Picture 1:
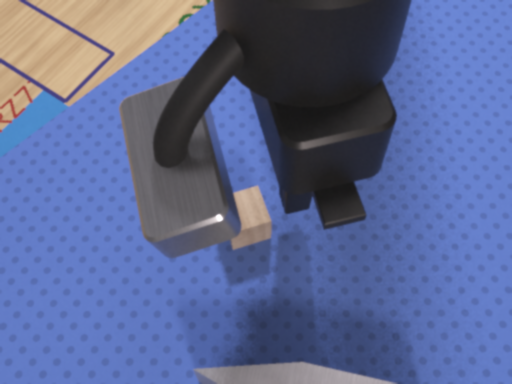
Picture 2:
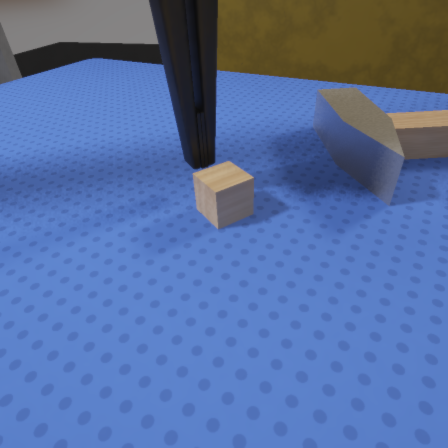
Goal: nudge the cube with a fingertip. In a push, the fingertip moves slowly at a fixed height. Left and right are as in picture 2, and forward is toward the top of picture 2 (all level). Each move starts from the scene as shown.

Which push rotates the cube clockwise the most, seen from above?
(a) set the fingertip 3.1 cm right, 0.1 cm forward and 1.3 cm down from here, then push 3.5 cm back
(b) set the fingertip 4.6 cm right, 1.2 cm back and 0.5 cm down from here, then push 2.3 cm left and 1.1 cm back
(a)

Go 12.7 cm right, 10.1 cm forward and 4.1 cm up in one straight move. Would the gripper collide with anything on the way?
No.
